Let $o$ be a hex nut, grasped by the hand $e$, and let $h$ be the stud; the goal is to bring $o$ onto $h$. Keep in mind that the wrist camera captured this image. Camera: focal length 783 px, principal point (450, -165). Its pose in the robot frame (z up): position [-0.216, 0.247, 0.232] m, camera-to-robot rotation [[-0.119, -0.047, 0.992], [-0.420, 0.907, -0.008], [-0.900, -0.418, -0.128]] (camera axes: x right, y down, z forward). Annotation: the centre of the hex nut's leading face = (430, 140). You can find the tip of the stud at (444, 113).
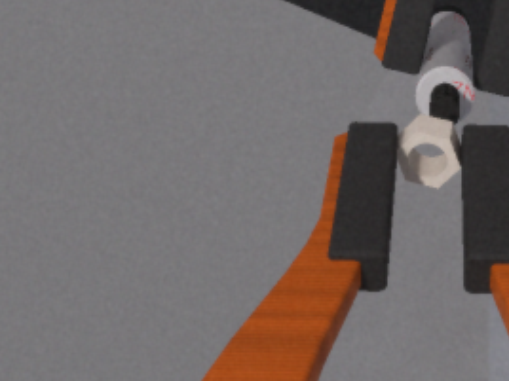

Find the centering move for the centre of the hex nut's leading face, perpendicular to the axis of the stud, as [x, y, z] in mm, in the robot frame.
[-0.3, -1.0, -1.9]
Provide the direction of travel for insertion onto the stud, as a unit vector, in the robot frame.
[0.99, 0.00, -0.14]
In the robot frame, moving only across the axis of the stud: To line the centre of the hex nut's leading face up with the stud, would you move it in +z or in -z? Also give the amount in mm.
1.9 mm -z
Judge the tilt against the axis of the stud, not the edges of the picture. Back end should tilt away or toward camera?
toward
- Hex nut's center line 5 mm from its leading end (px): (427, 160)
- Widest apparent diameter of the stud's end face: 31 px
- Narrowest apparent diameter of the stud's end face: 31 px
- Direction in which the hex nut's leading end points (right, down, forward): [0.08, -0.26, 0.96]
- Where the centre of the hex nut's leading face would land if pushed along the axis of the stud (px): (432, 114)
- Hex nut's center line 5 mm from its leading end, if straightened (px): (429, 152)
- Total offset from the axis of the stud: 2.1 mm
